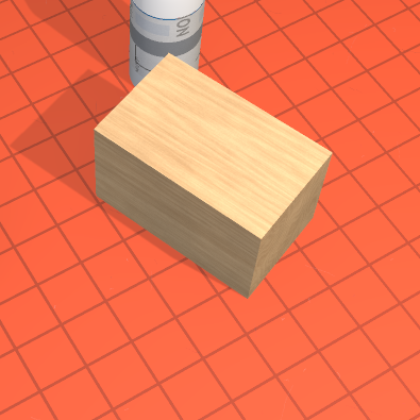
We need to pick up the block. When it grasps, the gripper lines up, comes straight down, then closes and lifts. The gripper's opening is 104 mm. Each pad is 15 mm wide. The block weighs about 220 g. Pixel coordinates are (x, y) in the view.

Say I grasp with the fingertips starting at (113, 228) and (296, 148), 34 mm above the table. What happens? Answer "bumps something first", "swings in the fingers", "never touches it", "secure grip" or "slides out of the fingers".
secure grip
